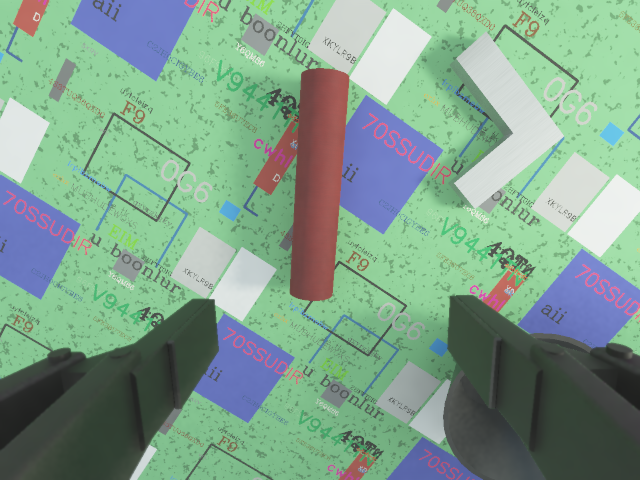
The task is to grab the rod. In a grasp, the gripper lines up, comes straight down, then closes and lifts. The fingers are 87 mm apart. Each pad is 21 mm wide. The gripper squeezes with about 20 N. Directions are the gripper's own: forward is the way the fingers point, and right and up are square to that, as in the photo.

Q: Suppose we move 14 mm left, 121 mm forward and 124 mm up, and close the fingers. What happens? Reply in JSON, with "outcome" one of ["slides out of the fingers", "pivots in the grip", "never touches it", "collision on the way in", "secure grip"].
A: {"outcome": "secure grip"}

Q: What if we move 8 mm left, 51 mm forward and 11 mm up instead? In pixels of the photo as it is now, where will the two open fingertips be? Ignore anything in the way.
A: (233, 262) and (399, 260)

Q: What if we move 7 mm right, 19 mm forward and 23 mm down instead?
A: (250, 354) and (446, 352)

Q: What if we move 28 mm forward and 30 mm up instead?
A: (232, 234) and (428, 231)

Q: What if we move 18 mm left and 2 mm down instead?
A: (172, 331) and (400, 328)

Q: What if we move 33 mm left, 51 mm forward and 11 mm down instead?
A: (190, 303) and (351, 301)

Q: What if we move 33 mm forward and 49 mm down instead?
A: (246, 387) and (419, 387)

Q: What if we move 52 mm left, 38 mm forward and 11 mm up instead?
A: (137, 272) and (313, 269)

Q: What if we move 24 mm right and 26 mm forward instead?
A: (287, 299) and (480, 296)
